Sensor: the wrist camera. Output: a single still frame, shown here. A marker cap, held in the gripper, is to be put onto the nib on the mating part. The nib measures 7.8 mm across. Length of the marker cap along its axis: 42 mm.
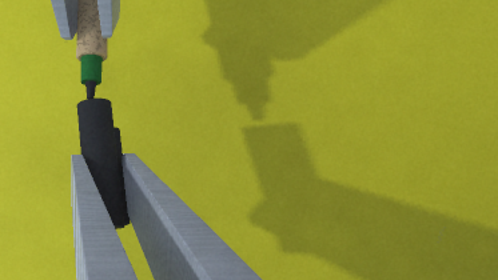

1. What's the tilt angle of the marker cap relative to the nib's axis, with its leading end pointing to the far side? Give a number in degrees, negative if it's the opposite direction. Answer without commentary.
0
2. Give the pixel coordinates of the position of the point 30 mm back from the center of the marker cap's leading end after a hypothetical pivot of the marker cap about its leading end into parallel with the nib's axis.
(91, 189)
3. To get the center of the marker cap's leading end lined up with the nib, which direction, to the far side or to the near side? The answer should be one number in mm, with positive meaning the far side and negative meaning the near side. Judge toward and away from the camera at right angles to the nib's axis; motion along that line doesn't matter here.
+1.4
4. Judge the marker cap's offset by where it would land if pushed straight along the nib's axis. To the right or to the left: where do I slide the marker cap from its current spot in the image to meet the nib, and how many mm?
To the left, 1.2 mm
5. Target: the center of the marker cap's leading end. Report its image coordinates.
(93, 103)
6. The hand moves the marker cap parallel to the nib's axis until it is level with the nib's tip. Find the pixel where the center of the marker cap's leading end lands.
(94, 97)
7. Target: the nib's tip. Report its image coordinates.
(90, 98)
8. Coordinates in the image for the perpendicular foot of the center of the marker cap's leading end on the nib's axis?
(90, 104)
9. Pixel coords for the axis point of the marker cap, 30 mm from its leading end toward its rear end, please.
(102, 189)
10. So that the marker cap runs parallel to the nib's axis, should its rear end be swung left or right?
left
